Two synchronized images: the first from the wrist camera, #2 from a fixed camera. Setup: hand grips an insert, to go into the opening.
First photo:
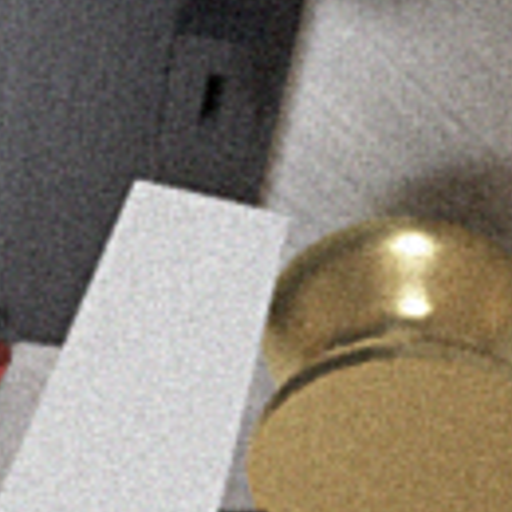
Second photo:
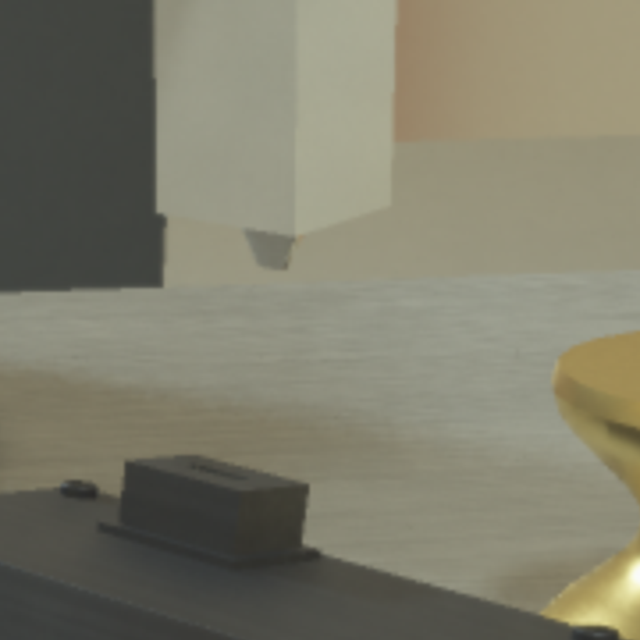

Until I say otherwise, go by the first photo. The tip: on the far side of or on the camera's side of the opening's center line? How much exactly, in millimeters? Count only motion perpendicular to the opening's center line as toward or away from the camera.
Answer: Far side, 5 mm

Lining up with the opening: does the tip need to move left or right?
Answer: Right

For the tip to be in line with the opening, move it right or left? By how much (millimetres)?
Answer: Right, 1 mm

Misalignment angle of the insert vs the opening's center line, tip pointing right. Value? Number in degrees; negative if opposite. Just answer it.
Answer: 11

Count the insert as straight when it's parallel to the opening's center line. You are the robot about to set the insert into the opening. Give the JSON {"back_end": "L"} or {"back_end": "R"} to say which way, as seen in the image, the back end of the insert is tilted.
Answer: {"back_end": "L"}

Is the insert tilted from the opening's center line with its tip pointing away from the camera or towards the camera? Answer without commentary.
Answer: Away

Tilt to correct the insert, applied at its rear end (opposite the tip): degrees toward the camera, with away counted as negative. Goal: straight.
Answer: -2°
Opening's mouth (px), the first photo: (211, 102)
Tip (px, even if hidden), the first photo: (209, 237)
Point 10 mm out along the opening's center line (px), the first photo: (213, 135)
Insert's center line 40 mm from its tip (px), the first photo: (143, 440)
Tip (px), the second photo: (272, 268)
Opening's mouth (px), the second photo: (216, 472)
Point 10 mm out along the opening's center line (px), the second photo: (225, 400)
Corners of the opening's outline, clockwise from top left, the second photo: (181, 465), (196, 464), (252, 478), (237, 480)
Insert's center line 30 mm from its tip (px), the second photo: (274, 39)
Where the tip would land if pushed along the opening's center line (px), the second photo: (244, 479)
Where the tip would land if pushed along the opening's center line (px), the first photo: (205, 130)

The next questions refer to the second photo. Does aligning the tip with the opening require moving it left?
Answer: Yes

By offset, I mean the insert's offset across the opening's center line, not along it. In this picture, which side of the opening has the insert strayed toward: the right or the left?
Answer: It has strayed toward the right.

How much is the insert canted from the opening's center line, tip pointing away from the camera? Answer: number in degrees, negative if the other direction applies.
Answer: 9
